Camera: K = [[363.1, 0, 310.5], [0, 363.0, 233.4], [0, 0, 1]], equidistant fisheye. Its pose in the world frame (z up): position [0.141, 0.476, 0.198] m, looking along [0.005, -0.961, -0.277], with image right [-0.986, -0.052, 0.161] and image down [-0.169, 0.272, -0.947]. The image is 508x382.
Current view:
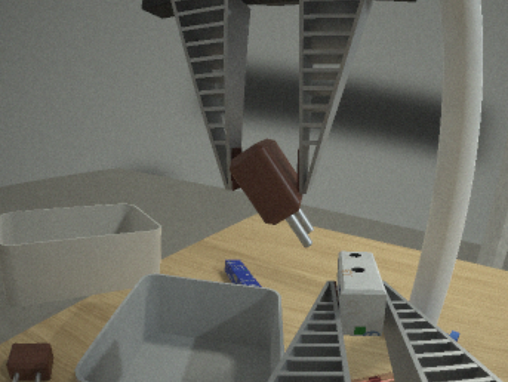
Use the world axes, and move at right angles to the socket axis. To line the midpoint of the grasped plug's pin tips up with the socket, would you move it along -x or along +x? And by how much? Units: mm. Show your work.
Move right ≈ 21.5 mm, along [-0.99, 0.02, 0.14]
Move to the far side ≈ -8.8 mm, along [-0.02, -1.00, -0.01]
x: 21.5 × -0.99 + -8.8 × -0.02 = -21.1 mm
Answer: -x, 21.1 mm

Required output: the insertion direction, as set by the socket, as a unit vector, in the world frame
[-0.14, 0.01, -0.99]

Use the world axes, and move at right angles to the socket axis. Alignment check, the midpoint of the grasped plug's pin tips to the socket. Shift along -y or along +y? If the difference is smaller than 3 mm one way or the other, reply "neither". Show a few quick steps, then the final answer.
Move right ≈ 21.5 mm, along [-0.99, 0.02, 0.14]
Move to the far side ≈ -8.8 mm, along [-0.02, -1.00, -0.01]
y: 21.5 × 0.02 + -8.8 × -1.0 = 9.2 mm
Answer: +y

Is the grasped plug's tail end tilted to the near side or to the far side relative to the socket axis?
Near side

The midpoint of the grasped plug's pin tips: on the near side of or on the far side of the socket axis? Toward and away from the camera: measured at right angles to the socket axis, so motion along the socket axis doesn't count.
Far side

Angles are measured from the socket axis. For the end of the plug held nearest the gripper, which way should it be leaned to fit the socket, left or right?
right

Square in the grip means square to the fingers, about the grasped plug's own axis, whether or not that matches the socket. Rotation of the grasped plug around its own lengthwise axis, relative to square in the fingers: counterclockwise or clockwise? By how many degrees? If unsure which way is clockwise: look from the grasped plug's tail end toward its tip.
Counterclockwise, 10°

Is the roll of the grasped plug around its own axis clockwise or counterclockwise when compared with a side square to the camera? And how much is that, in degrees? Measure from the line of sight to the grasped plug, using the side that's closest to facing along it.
Clockwise, 12°

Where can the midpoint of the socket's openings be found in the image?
[356, 262]

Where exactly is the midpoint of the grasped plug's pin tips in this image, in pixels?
[309, 238]

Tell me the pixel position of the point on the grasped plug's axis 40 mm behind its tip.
[260, 164]

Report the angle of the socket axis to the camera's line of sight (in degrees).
70°

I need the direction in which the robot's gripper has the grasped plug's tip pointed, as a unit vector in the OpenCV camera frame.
[0.53, 0.81, 0.26]

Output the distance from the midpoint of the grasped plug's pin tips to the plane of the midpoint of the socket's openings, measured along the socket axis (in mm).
7.5 mm

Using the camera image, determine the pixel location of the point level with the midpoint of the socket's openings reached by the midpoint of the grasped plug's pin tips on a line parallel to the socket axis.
[309, 253]
